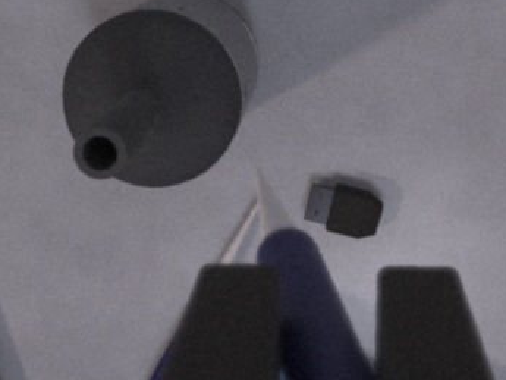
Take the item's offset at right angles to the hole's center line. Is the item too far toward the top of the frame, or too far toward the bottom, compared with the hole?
Too far toward the top

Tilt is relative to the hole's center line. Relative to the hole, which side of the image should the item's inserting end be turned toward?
Right

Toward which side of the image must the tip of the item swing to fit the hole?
Right

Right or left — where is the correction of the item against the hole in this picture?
Left

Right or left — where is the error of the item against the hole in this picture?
Right
